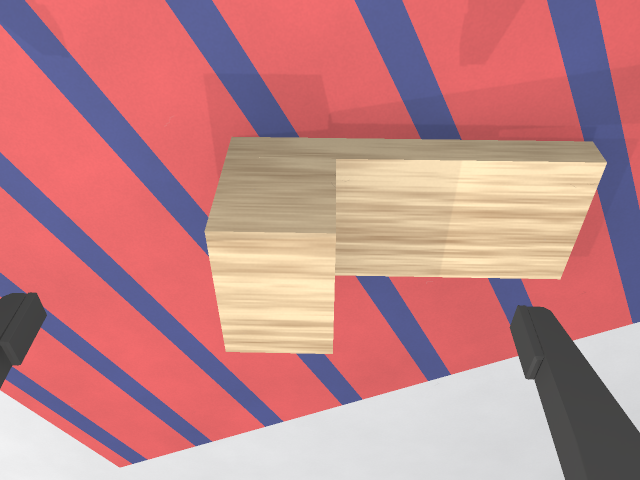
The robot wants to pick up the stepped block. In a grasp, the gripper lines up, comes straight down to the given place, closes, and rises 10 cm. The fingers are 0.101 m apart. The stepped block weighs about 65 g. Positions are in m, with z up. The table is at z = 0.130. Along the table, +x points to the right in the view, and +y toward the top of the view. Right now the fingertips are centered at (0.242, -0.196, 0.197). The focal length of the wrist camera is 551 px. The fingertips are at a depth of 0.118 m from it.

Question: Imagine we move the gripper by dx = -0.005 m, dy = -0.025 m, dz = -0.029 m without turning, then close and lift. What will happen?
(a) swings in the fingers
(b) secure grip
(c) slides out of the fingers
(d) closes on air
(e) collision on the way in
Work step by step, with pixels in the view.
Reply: Open fingertips: (97, 286) and (452, 295)
Their height above the table: 0.038 m
Way in: clear.
The fingers overlap it by 0.007 m from their tips.
Width at the pads: 0.031 m
Once gripped, the pads press on it head-on.
Weight: about 65 g
Center of mass: (351, 231), 0.020 m horizontally from the middle of where it's gripped
The pads can hold that.
Answer: b
